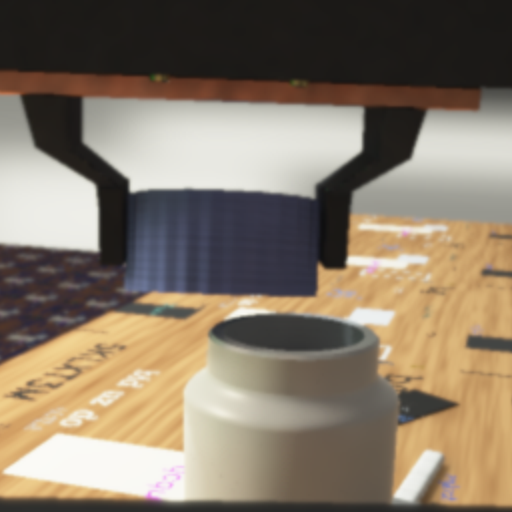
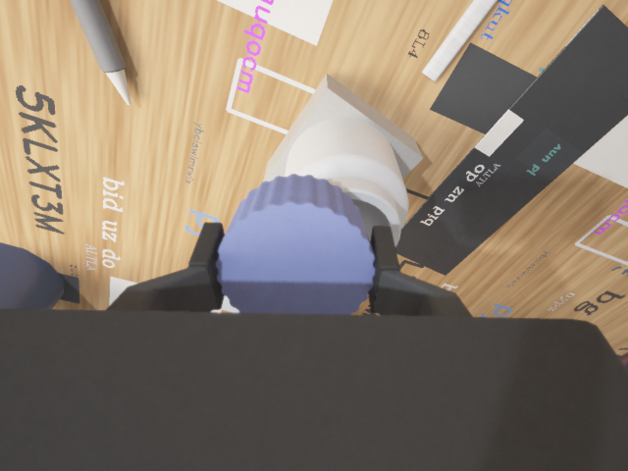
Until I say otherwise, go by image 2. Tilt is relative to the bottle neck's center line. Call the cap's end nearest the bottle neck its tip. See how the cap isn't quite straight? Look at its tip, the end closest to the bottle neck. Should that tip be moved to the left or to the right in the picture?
Right
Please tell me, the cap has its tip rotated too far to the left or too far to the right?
Too far to the left.
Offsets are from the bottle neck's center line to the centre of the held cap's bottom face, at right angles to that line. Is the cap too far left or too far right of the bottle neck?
left
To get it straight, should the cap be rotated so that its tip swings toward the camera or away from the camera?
Toward the camera
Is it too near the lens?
Yes
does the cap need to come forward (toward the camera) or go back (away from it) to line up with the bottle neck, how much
back, 7.3 mm
